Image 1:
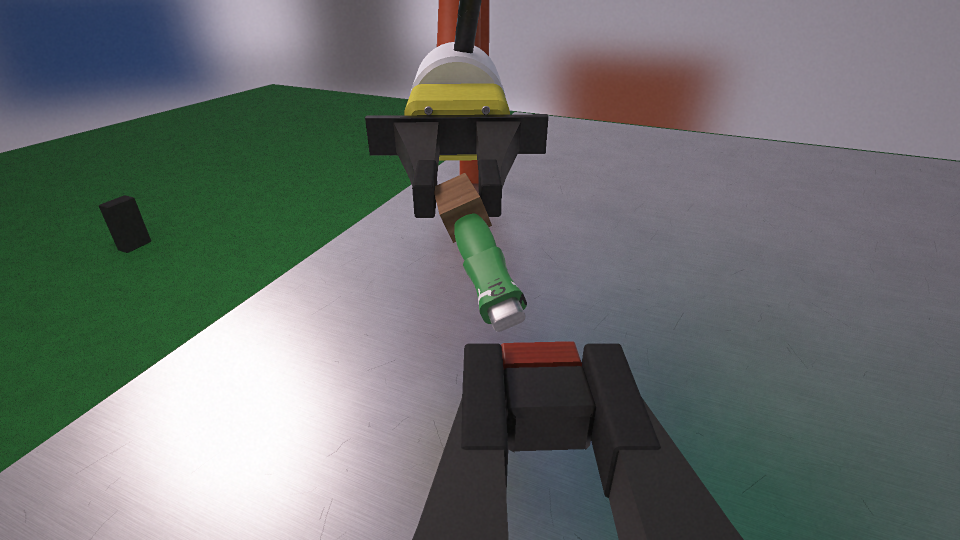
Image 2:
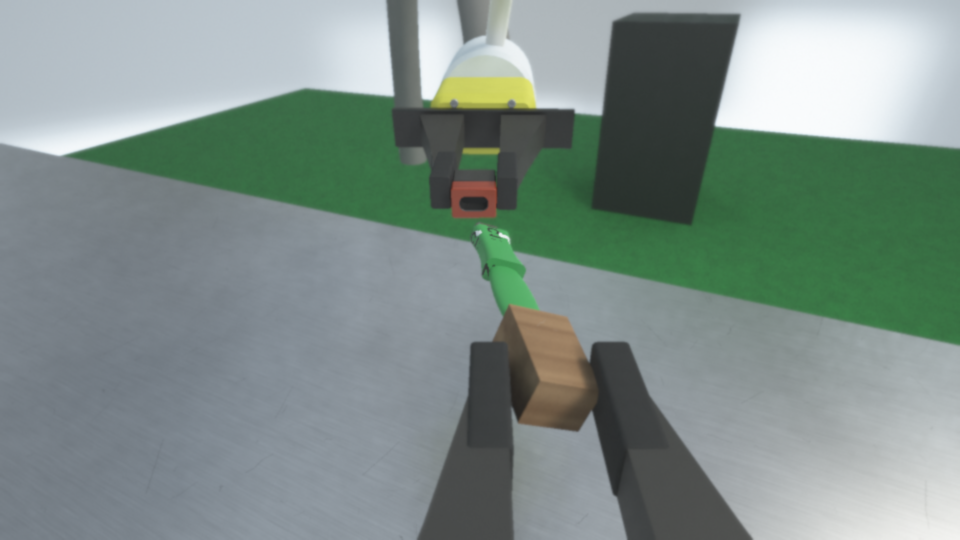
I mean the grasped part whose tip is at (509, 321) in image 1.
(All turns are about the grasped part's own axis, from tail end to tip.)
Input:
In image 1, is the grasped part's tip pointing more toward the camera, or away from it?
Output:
Toward
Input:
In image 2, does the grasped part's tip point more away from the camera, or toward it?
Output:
Away
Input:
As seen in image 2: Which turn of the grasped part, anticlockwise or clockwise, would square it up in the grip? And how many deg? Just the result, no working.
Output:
Anticlockwise, 20.8°
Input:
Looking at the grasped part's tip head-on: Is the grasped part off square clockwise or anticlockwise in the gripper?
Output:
Anticlockwise
